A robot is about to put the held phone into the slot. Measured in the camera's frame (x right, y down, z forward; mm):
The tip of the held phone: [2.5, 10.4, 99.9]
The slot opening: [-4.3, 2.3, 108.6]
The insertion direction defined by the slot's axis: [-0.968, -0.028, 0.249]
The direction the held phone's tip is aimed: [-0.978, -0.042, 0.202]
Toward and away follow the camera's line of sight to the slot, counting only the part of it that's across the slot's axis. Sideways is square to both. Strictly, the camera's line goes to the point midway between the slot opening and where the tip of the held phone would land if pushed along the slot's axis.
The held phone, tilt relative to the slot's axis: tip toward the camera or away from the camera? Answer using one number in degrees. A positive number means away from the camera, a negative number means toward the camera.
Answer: -3
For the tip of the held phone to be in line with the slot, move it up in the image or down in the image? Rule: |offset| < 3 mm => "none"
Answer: Up
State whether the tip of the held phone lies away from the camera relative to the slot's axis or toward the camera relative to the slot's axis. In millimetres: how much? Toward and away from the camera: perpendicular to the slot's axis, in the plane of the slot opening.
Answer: Toward, 6.1 mm
